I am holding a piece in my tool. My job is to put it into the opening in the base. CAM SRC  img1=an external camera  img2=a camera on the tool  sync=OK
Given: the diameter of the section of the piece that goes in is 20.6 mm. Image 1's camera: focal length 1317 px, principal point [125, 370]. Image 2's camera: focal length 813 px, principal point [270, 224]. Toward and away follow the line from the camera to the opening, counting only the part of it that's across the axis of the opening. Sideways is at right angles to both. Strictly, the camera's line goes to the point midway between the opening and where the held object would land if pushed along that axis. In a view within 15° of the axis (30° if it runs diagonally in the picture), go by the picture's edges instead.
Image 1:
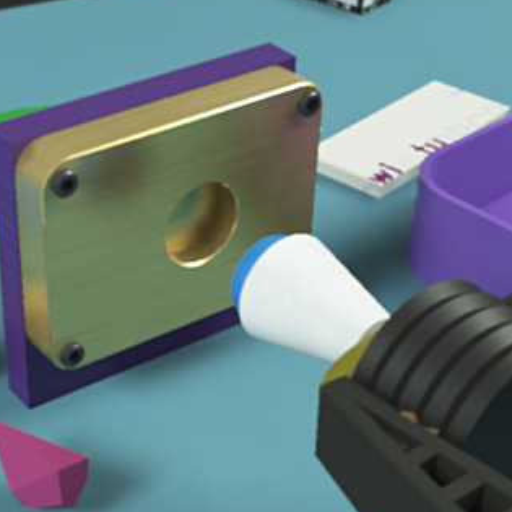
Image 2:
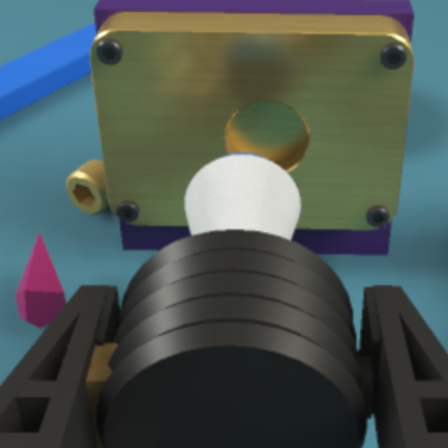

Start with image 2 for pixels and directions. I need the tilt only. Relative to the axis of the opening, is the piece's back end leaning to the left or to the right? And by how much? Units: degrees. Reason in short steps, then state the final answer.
Leading end at [243, 190]
50 mm back along its center line: [236, 333]
If it were straight, that would be at [227, 340]
The difference has a component of 8.5 px to the right
At about 5.59 px/mm, that's 8.5 / 5.59 = 1.5 mm
Its back end leans asin(1.5 / 50) = 2° that way, so its leading end points to the left
So: Right, 2°
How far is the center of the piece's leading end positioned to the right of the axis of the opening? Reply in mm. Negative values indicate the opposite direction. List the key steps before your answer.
Leading end at [243, 190], opening at [267, 139]
Gap along the axis ≈ 29.8 mm
Pushed straight in, it lands at [250, 128]
Its miss has a component of 18.0 px to the left
Scale that way ≈ 3.83 px/mm
Offset = 18.0 / 3.83 = 4.7 mm
So: -4.7
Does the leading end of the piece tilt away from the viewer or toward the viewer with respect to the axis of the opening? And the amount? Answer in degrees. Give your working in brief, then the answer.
Leading end at [243, 190]
50 mm back along its center line: [236, 333]
If it were straight, that would be at [227, 340]
The difference has a component of 7.5 px toward the viewer
At about 4.16 px/mm, that's 7.5 / 4.16 = 1.8 mm
Its back end leans asin(1.8 / 50) = 2° that way, so its leading end points away from the viewer
So: Away, 2°
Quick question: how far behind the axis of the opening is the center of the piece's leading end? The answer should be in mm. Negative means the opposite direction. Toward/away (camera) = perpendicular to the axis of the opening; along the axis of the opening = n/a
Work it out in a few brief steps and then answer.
Image 2: leading end at [243, 190], opening at [267, 139]
Image 1: leading end at [264, 275], opening at [202, 224]
Let g be the gap along the axis, d the offset away from image 2's camera, and s the offset to the right in image 2
s ≈ -4.7 mm
In image 2 it looks 12.0 mm out along the axis: 0.48 g + 0.88 d + 0.02 s = 12.0
In image 1 it looks 18.1 mm out along the axis: 0.73 g + 0.44 d + 0.52 s = 18.1
Solving: g = 29.6 mm, d = -2.4 mm
So: -2.4
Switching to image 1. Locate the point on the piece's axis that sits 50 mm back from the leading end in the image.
[425, 378]
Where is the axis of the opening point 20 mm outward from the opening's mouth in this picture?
[252, 261]
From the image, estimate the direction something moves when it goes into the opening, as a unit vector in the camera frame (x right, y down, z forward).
[-0.55, -0.50, 0.67]
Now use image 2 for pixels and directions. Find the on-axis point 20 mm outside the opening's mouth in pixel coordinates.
[264, 179]
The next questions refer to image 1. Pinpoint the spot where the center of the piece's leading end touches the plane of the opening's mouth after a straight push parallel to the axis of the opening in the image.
[187, 219]
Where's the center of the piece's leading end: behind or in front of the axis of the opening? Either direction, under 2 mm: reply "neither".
In front
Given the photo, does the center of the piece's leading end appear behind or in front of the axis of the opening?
In front
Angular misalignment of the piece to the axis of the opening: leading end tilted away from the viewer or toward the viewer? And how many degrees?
0°
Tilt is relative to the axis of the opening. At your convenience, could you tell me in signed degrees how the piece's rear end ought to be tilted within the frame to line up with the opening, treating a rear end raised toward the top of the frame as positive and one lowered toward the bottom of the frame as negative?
-3°
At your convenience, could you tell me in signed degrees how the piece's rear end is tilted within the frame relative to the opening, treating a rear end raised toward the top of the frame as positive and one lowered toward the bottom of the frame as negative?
+3°
